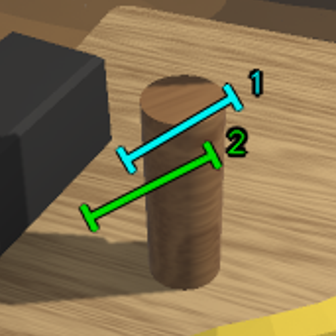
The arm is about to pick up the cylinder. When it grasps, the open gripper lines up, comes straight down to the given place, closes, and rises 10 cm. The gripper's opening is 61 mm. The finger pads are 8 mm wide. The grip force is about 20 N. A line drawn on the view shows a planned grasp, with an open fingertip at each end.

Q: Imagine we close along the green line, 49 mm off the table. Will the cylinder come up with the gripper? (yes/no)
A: yes
